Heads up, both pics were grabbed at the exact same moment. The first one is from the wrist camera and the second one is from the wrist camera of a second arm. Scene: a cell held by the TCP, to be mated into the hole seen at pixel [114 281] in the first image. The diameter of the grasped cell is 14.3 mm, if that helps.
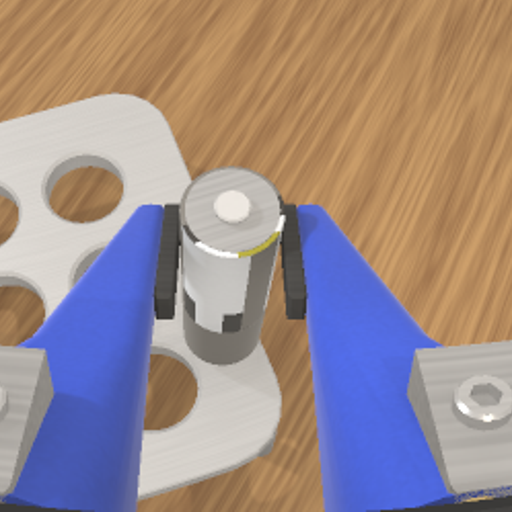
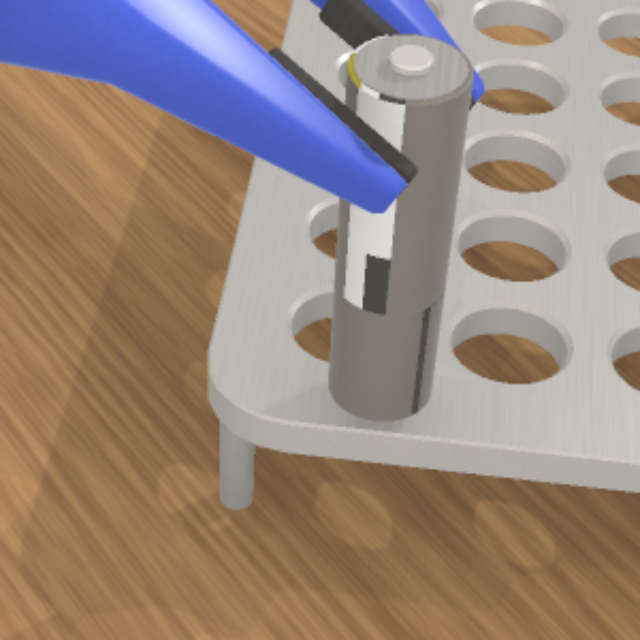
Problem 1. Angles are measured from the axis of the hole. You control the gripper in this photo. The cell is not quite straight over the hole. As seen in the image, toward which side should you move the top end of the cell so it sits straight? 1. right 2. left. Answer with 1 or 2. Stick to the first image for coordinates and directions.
2
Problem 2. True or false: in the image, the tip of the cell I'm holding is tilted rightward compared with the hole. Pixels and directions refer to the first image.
False
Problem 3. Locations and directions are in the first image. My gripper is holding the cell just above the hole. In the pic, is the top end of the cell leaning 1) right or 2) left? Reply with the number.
1
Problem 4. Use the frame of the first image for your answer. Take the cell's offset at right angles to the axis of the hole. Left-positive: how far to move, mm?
18.4 mm
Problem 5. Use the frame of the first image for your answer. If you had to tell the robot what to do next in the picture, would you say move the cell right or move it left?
I'd say move it left.
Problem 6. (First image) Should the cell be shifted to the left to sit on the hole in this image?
Yes
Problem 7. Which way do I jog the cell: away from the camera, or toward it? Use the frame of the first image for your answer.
away
